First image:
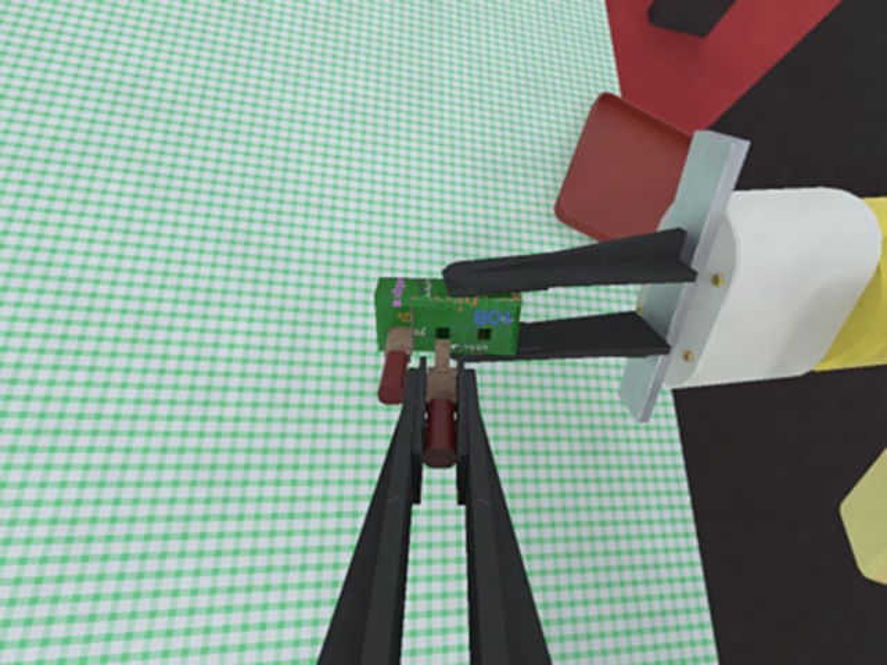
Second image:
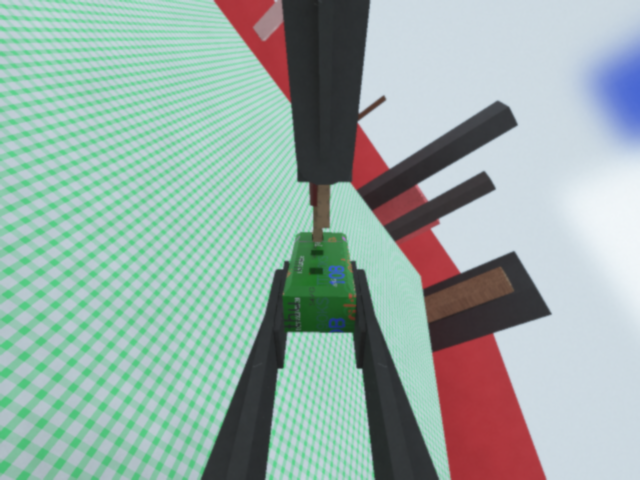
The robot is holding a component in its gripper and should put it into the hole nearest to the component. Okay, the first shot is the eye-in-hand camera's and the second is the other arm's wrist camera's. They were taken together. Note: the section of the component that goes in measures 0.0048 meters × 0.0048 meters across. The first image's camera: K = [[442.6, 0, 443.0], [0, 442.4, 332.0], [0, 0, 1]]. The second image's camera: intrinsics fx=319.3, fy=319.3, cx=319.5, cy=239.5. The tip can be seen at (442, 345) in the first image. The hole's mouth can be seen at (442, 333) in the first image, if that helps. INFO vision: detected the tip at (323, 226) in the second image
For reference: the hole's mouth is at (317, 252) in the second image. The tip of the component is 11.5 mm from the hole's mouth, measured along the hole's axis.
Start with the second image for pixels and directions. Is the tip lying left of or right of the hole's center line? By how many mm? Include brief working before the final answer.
Tip at (323, 226), hole at (317, 252)
Gap along the axis ≈ 11.5 mm
Pushed straight in, it lands at (323, 252)
Its miss has a component of 6.4 px right
Scale that way ≈ 2.45 px/mm
Offset = 6.4 / 2.45 = 2.6 mm
Final answer: 2.6 mm right
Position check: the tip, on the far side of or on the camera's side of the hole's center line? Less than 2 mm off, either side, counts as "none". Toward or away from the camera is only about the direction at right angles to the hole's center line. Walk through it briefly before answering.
The second image: tip at (323, 226), hole at (317, 252)
The first image: tip at (442, 345), hole at (442, 333)
Let g be the gap along the axis, d the offset away from the second image's camera, and s the offset to the right in the second image
s ≈ 2.6 mm
In the second image it looks 10.4 mm out along the axis: 0.9 g + 0.44 d = 10.4
In the first image it looks -0.1 mm across the axis (right is positive): -1.0 d - 0.01 s = -0.1
Solving: g = 11.5 mm, d = 0.1 mm
Final answer: none
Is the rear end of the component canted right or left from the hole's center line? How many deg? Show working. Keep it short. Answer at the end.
Tip at (323, 226)
10 mm back along its center line: (323, 201)
If it were straight, that would be at (323, 201)
The difference has a component of 0.0 px left
At about 2.62 px/mm, that's 0.0 / 2.62 = 0.0 mm
Its rear end leans asin(0.0 / 10) = 0° that way
Final answer: 0°
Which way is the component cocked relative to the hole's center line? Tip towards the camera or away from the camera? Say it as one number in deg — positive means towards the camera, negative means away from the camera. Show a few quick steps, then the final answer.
If it were straight, the component would be seen about 69° from end-on
It's seen about 69° from end-on
Its rear end leans 69 - 69 = 0°
Final answer: 0
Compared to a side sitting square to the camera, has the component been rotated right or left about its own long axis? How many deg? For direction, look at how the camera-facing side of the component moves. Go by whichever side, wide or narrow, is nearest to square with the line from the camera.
Unclear from this view: somewhere between 27° left and 11° right. A closer look or another angle would help.
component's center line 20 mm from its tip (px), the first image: (441, 383)
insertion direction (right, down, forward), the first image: [0.01, -0.55, 0.83]
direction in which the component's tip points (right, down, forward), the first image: [0.01, -0.55, 0.83]
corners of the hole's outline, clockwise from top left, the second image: (311, 250), (323, 250), (323, 255), (310, 255)
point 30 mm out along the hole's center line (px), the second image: (316, 179)
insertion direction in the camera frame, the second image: [0.00, 0.92, 0.40]
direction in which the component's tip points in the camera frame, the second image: [0.00, 0.92, 0.40]
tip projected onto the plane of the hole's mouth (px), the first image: (442, 327)
